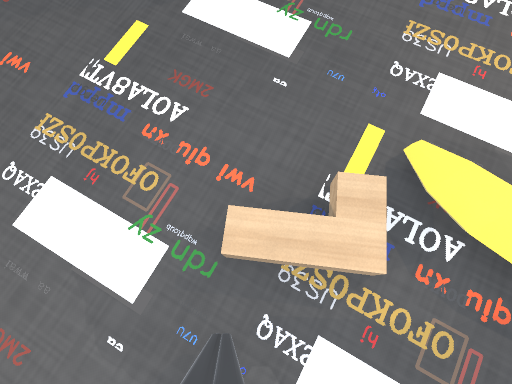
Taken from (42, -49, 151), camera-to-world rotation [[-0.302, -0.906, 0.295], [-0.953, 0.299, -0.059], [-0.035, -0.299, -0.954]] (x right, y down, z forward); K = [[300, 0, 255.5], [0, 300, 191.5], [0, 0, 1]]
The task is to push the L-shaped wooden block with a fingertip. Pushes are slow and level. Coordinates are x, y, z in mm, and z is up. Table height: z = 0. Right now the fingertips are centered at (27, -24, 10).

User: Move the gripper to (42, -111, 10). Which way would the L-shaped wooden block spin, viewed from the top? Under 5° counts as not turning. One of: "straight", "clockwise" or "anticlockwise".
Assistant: anticlockwise

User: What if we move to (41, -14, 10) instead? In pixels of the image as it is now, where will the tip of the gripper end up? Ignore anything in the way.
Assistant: (192, 314)

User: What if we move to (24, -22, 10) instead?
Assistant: (220, 347)
